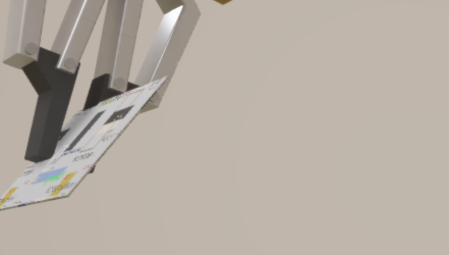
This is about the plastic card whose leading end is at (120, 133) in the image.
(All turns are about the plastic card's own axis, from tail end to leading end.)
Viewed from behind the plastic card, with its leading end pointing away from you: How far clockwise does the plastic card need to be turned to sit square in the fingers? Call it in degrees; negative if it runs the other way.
24
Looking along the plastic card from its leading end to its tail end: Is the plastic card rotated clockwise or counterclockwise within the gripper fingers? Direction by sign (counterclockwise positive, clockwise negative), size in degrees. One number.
-24
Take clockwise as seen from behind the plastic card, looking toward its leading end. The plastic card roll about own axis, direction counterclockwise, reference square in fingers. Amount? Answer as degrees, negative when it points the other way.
24
